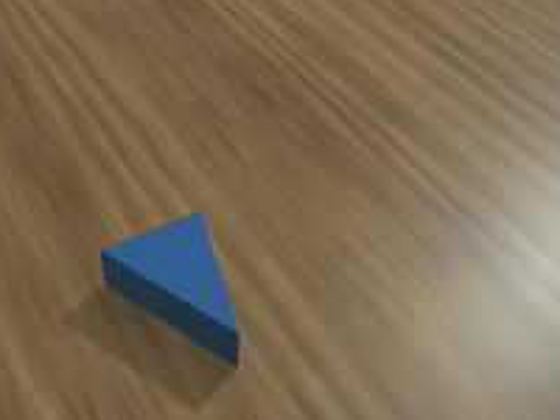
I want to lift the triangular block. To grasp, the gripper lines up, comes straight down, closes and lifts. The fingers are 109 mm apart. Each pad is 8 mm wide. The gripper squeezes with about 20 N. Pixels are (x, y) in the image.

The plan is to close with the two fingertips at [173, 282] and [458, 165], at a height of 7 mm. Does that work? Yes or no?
No
